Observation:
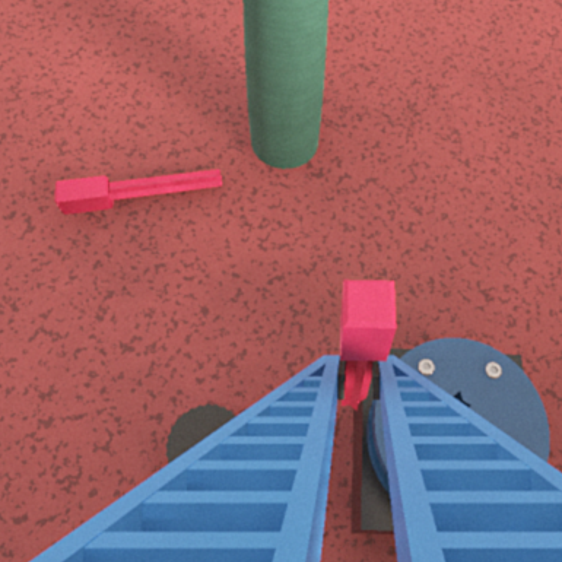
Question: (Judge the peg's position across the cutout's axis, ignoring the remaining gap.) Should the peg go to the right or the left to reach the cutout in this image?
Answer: The right
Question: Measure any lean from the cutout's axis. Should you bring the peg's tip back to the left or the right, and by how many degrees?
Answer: The left, 3°
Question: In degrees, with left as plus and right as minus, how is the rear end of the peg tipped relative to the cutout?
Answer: +3°
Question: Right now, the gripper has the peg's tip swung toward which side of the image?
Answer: Right
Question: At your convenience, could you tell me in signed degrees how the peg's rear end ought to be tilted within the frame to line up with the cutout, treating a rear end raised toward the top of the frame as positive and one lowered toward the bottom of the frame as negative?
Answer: -3°
